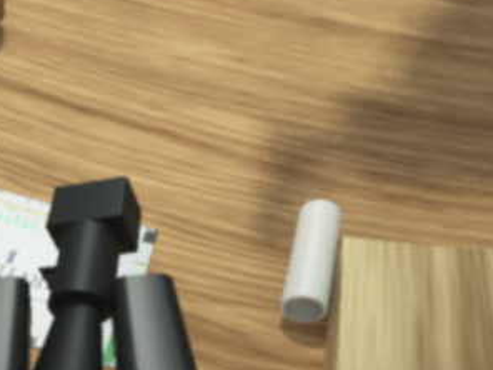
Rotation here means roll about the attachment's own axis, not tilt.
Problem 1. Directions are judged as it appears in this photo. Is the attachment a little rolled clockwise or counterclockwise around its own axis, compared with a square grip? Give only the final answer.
counterclockwise
